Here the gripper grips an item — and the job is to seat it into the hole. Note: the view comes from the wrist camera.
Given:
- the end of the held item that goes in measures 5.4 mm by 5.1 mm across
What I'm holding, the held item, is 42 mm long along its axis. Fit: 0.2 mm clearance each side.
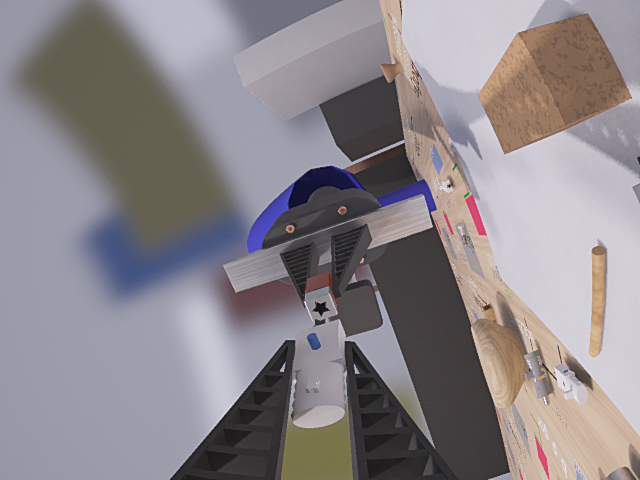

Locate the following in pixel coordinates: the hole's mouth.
(321, 308)

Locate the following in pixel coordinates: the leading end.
(320, 324)

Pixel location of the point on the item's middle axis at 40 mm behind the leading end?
(318, 411)

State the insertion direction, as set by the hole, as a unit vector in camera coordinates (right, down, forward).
[0.01, -0.28, 0.96]

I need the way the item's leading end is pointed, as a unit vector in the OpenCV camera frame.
[0.01, -0.28, 0.96]

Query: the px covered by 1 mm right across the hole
2.6

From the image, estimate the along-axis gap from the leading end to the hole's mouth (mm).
23.8 mm

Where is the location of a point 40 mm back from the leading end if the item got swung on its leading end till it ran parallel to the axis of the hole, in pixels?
(318, 411)

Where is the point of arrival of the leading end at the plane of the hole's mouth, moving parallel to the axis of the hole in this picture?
(321, 293)

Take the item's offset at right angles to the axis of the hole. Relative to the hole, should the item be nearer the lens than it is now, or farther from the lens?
Farther

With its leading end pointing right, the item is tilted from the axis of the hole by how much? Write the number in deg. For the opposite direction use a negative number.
0
